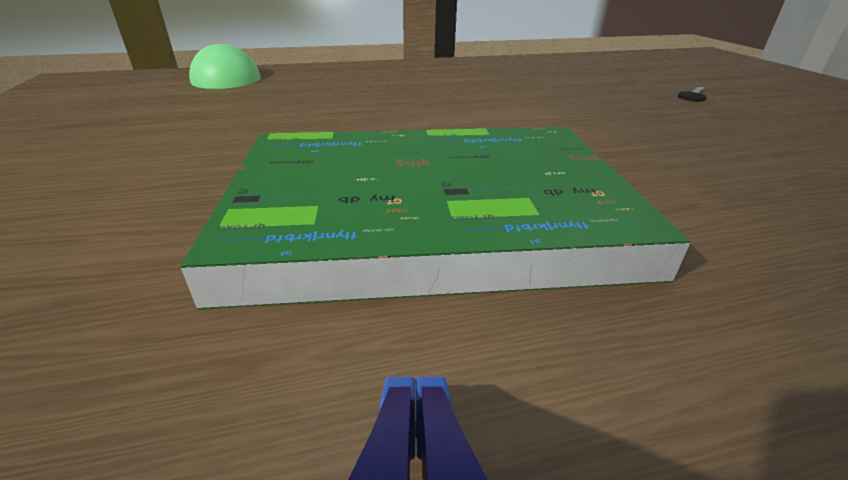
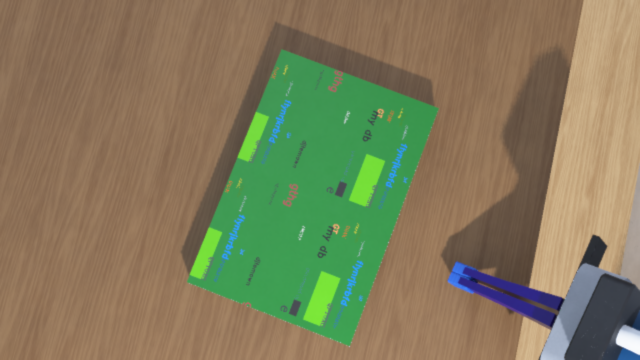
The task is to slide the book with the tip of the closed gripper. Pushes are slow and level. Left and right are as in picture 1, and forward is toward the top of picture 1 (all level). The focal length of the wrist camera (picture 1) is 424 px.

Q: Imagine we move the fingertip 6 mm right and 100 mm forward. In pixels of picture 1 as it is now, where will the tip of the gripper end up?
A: [430, 225]

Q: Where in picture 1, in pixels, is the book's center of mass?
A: [429, 194]

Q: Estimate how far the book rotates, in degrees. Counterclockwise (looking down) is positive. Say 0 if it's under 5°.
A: 0

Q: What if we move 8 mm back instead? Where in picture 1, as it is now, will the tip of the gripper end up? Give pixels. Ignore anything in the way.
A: [415, 428]

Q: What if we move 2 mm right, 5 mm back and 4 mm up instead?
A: [423, 410]

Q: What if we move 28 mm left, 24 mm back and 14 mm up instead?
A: [293, 456]
